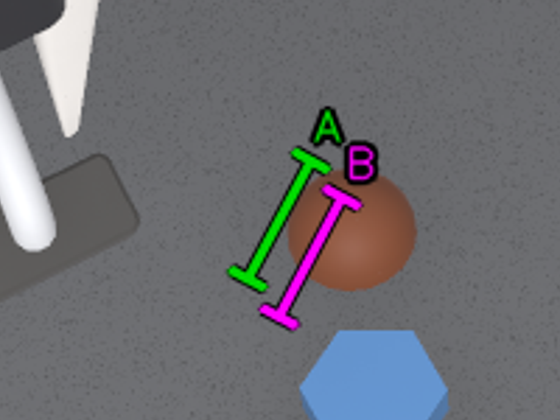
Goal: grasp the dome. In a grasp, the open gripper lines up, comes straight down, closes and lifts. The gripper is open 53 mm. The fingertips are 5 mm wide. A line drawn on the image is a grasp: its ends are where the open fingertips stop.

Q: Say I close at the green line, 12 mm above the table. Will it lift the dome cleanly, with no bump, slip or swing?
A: No
